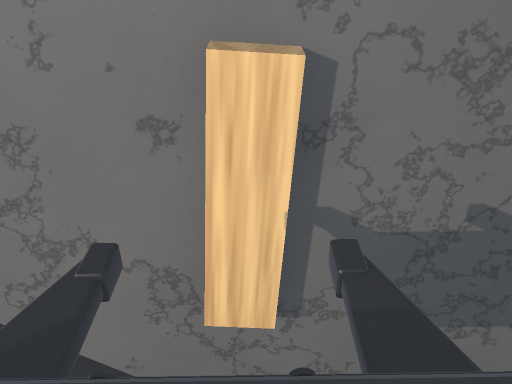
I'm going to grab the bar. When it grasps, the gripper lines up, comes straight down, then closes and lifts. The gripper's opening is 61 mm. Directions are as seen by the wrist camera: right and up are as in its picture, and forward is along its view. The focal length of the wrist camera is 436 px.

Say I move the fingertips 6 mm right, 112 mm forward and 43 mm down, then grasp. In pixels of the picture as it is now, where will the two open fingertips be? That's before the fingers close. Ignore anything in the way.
[194, 303] and [305, 301]

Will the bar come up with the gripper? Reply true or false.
true

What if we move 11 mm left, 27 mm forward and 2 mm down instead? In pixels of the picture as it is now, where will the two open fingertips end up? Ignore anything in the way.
[113, 250] and [285, 247]

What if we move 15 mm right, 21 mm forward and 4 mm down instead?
[183, 258] and [361, 255]

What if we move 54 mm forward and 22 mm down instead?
[161, 288] and [307, 286]

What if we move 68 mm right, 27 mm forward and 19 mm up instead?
[334, 189] and [505, 187]

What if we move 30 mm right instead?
[224, 255] and [432, 252]
